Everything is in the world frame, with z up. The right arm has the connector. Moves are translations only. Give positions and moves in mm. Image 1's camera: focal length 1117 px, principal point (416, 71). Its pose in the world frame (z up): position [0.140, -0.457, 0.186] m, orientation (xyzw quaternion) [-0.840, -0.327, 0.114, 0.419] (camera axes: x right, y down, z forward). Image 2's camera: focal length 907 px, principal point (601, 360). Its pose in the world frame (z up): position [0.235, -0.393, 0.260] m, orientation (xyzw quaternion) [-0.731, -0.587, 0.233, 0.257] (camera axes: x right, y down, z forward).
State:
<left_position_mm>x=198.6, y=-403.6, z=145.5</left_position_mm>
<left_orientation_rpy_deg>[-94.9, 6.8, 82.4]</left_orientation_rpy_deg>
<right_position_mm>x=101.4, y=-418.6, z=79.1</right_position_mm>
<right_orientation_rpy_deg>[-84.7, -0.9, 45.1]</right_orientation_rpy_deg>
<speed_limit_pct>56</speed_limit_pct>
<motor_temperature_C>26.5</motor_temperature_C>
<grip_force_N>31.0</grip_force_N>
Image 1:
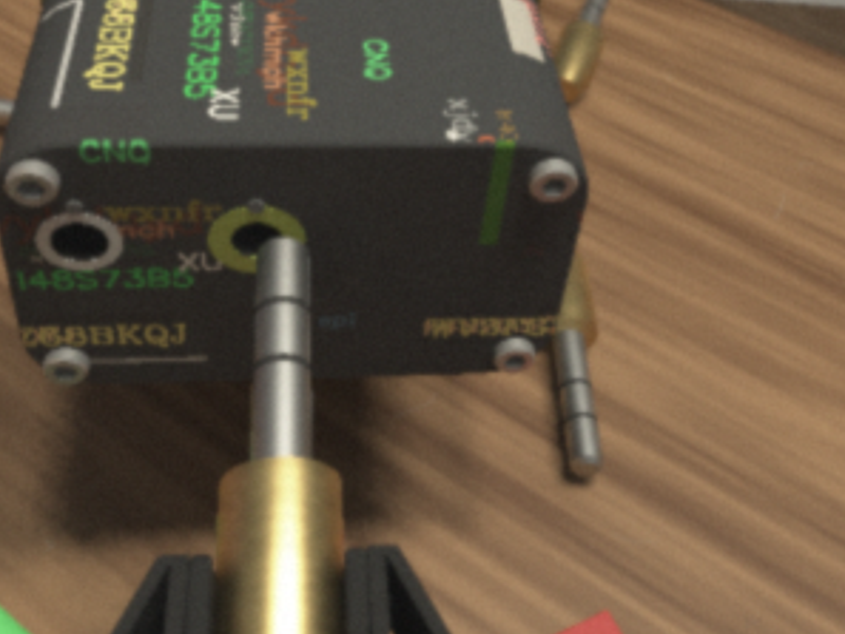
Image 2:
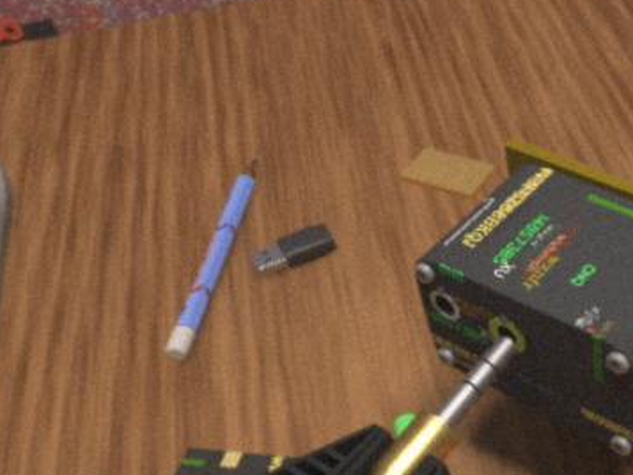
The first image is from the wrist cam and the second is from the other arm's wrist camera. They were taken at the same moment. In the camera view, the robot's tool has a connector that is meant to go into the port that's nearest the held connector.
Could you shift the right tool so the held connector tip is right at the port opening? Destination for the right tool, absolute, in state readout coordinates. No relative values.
x=97.3, y=-419.0, z=77.7
